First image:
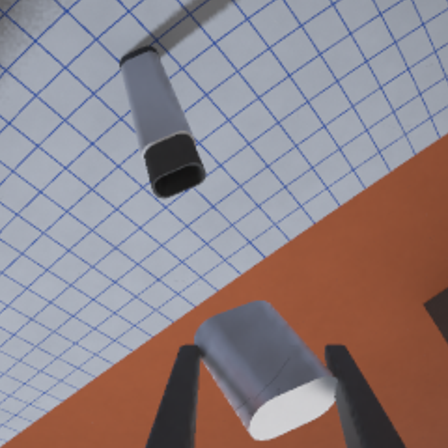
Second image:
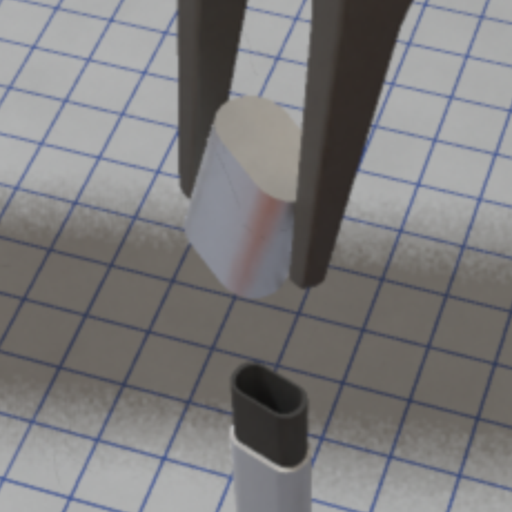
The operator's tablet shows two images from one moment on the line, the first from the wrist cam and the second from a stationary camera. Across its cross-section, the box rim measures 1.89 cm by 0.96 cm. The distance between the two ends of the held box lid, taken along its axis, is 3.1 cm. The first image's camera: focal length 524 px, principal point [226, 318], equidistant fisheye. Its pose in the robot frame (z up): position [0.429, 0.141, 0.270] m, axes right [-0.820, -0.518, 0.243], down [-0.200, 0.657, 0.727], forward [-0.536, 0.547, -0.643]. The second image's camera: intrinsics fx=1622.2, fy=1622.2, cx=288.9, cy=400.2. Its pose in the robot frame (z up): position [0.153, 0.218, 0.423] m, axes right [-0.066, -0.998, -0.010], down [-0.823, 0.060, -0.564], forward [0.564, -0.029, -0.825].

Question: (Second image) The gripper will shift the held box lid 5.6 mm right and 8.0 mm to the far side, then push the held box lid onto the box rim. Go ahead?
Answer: No. Swing the held box lid's tail end 13.7° left and 5.2° to the far side, pivoting on its leading end. Roll it 16.7° counterclockwise, as seen from its tail end. Then make that move, and push it straight on.

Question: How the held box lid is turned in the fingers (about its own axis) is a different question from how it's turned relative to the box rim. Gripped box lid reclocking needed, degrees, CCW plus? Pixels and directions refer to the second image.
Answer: -4.5°

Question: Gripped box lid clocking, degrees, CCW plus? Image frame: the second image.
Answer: +4.5°

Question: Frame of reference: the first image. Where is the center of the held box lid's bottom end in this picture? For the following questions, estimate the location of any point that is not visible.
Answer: [234, 328]

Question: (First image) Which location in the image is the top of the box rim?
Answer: [178, 180]

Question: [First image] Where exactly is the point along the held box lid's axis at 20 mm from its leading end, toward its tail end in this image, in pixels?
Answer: [271, 377]

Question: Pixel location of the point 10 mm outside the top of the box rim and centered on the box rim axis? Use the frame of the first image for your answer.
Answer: [184, 197]

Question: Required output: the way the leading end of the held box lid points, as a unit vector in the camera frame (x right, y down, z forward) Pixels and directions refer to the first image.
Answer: [-0.43, -0.57, 0.70]

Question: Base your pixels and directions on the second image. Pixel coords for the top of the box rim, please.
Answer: [268, 389]

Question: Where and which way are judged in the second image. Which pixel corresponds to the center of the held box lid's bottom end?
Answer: [235, 248]

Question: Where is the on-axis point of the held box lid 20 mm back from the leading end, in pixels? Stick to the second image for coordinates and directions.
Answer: [257, 186]

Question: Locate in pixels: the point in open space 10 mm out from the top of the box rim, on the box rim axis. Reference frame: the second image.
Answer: [267, 363]

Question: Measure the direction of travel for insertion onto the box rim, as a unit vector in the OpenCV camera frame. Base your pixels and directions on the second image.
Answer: [0.01, 0.56, 0.83]

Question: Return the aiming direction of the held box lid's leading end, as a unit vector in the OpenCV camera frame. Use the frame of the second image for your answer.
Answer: [-0.23, 0.48, 0.84]

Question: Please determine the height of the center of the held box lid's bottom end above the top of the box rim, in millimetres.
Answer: 59.3

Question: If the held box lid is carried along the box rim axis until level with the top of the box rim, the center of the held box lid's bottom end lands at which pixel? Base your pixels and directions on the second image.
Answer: [245, 420]

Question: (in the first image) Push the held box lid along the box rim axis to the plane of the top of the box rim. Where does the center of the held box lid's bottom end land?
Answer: [190, 201]
